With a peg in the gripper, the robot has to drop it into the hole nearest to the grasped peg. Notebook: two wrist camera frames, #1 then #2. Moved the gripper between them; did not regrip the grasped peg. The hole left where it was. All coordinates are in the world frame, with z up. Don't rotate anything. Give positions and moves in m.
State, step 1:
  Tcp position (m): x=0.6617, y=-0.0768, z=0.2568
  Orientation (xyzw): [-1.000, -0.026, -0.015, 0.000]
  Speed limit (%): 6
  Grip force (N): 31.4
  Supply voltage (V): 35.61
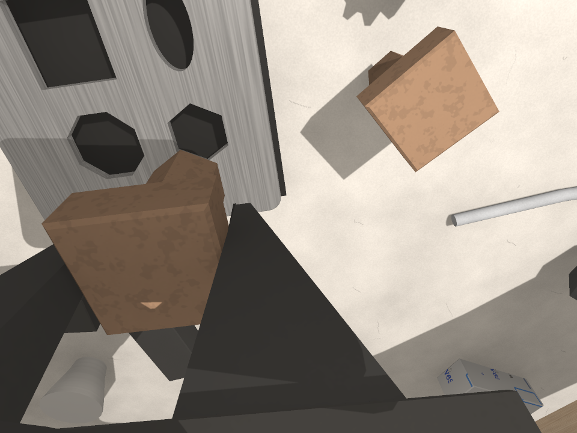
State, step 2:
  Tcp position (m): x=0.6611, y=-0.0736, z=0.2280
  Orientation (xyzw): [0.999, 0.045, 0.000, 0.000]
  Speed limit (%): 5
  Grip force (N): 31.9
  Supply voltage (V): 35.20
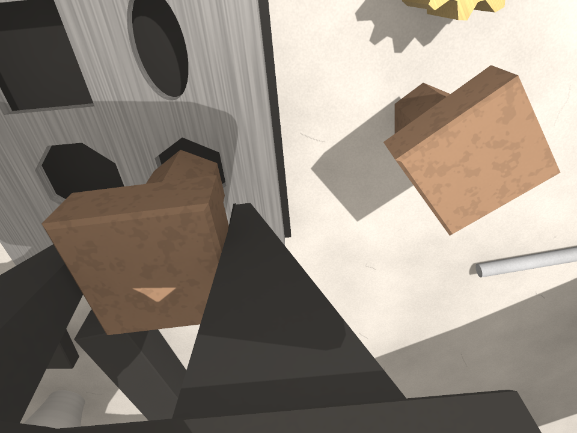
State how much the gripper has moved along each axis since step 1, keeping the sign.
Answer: x=-0.0006, y=0.0032, z=-0.0288

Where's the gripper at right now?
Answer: x=0.6611, y=-0.0736, z=0.2280

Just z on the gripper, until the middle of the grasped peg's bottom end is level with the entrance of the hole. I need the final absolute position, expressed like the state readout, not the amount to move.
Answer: x=0.6611, y=-0.0736, z=0.2219
